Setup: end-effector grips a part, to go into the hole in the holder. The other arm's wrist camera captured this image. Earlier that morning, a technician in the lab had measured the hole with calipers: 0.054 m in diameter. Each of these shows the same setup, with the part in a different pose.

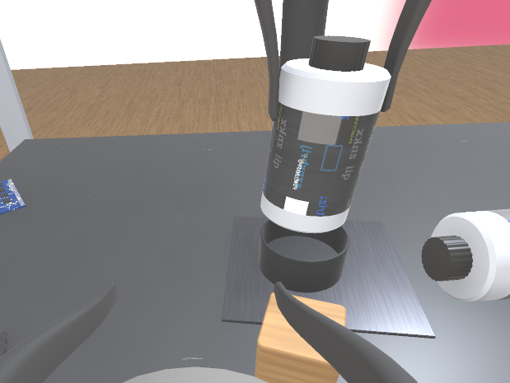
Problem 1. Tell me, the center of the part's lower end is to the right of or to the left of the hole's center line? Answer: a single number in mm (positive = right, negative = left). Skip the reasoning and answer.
-3
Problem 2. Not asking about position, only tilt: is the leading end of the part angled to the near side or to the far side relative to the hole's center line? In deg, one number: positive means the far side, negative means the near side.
-3
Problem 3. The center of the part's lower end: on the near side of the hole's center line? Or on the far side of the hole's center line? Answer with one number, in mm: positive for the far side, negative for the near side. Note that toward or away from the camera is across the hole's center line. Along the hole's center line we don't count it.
0
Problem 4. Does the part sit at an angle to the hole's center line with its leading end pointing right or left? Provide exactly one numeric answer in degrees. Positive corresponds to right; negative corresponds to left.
-4
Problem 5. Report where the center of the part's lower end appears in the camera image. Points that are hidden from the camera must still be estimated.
(301, 212)
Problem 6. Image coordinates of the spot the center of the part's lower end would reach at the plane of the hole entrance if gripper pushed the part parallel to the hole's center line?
(298, 233)
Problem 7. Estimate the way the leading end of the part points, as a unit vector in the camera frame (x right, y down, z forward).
[-0.03, 0.81, 0.59]

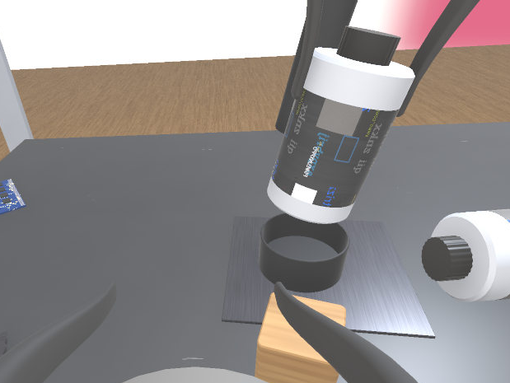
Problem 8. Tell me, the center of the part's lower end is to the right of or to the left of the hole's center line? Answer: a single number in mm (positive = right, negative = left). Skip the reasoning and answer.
-1
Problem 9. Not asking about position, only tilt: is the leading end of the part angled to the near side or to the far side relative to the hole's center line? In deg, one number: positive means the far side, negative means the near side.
-4
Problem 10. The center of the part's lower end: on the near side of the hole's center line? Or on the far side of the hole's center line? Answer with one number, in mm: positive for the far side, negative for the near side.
7
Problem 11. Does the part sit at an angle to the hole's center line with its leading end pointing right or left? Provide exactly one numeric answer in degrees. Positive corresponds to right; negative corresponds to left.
-11
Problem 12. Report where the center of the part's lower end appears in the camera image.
(306, 202)
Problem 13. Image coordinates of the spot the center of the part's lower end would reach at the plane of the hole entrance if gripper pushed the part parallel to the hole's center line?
(302, 227)
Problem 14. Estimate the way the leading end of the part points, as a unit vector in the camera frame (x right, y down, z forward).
[-0.15, 0.79, 0.60]

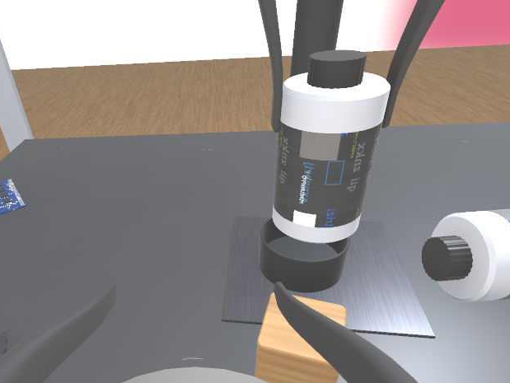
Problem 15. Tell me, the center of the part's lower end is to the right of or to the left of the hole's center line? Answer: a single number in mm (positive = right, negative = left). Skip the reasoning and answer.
5
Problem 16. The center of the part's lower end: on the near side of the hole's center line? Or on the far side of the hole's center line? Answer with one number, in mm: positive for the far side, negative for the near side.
3
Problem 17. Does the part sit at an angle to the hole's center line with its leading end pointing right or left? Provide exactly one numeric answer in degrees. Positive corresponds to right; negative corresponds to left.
1
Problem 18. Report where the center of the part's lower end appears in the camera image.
(313, 220)
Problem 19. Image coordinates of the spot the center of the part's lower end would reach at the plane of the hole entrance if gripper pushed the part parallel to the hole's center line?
(311, 232)
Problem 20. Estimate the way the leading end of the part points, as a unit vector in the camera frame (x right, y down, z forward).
[0.08, 0.79, 0.61]

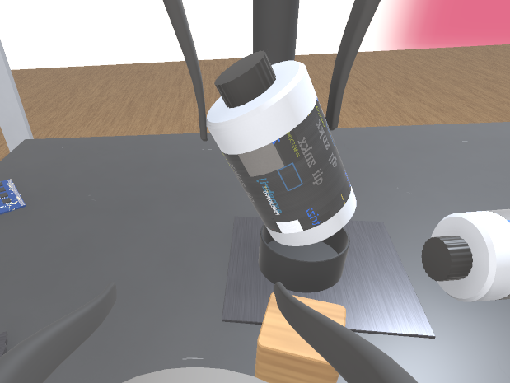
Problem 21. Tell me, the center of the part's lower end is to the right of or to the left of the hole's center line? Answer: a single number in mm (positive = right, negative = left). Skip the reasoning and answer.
3
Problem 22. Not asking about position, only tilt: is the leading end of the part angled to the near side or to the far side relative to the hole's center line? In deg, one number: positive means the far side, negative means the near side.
10
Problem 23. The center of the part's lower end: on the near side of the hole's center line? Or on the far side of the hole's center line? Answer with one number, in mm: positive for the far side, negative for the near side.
-9
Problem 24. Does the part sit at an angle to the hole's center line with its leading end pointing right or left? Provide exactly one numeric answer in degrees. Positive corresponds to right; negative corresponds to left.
26
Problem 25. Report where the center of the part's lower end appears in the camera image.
(311, 216)
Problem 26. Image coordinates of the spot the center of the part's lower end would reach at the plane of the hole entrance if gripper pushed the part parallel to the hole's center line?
(306, 243)
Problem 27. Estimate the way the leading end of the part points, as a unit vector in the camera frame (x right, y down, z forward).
[0.52, 0.67, 0.53]

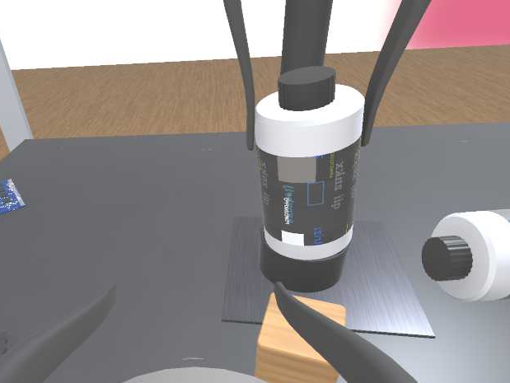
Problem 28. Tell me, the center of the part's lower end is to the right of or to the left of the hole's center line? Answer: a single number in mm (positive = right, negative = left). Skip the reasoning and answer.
2
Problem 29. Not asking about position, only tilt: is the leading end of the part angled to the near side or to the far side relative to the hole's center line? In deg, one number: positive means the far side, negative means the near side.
4
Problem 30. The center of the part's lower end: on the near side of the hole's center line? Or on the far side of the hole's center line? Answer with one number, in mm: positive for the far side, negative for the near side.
-7
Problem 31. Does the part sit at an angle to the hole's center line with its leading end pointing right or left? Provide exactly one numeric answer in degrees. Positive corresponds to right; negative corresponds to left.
7
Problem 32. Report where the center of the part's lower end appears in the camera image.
(306, 234)
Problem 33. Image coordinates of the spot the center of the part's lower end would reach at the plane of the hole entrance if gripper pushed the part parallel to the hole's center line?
(305, 240)
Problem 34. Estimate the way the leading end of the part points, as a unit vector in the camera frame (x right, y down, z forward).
[0.19, 0.76, 0.62]

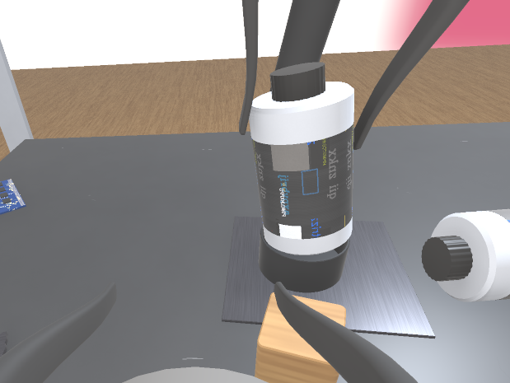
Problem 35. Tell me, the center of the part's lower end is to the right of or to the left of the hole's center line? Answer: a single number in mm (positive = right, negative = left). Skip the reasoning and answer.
1
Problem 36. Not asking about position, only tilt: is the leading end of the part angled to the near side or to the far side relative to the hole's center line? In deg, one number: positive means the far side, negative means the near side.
-2
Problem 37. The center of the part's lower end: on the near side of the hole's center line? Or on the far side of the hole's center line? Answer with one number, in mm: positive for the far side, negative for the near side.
-7
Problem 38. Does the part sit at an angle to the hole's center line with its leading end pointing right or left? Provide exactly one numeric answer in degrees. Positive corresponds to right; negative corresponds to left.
10
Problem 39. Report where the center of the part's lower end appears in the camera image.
(306, 233)
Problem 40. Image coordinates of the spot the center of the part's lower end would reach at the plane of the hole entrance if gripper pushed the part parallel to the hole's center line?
(305, 240)
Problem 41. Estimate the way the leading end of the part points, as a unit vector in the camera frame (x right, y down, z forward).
[0.21, 0.83, 0.52]

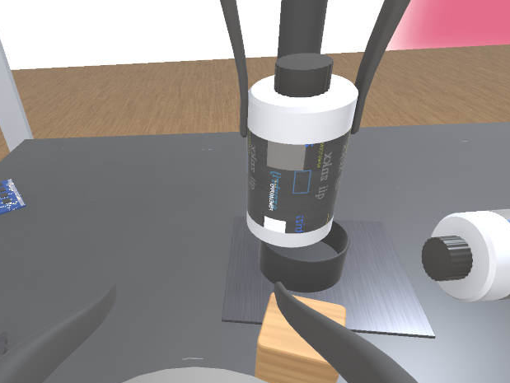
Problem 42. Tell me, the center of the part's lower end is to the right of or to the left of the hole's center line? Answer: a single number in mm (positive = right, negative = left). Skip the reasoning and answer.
-11
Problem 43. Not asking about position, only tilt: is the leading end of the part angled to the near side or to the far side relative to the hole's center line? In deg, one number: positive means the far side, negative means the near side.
5
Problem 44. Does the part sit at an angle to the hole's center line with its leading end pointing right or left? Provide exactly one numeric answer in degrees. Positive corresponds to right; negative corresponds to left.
1
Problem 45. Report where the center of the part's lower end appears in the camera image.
(287, 222)
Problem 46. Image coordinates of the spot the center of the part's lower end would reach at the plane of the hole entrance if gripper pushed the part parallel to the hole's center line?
(286, 234)
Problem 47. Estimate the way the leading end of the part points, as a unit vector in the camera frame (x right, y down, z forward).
[0.09, 0.74, 0.67]
